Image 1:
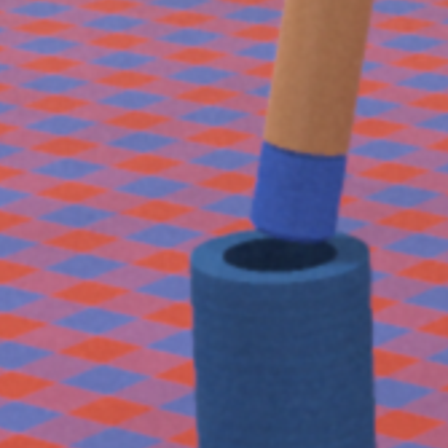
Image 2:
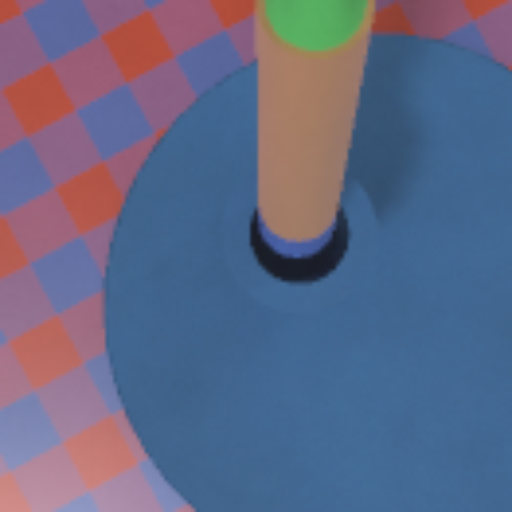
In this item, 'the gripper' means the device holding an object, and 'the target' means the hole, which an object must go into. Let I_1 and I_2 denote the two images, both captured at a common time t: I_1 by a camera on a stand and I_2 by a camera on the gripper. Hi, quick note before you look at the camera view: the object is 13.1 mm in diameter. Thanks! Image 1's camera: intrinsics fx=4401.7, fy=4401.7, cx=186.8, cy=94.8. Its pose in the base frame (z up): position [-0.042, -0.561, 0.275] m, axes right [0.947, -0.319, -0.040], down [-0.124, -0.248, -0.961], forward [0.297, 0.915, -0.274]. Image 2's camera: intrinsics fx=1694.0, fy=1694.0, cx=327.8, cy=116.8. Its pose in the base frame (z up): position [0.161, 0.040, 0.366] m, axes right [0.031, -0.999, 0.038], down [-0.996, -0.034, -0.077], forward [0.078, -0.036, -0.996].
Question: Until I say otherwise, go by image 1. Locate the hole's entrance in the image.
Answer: (279, 254)
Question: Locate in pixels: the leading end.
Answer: (291, 232)
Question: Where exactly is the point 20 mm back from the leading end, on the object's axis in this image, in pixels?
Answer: (312, 103)
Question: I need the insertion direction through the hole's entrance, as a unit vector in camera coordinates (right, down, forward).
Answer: [0.04, 0.96, 0.27]
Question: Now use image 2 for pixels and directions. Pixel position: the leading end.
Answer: (296, 221)
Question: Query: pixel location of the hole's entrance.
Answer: (299, 233)
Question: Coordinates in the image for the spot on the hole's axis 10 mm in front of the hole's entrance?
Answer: (300, 233)
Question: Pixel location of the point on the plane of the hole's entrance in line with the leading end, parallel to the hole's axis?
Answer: (296, 221)
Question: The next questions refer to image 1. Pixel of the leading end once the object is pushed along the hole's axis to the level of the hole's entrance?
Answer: (292, 251)
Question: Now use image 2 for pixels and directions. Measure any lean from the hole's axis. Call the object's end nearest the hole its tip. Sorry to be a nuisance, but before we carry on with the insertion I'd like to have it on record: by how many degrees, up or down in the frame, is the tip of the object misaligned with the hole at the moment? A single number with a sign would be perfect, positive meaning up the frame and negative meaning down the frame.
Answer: -11.8°
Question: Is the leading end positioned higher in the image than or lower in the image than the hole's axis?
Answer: higher
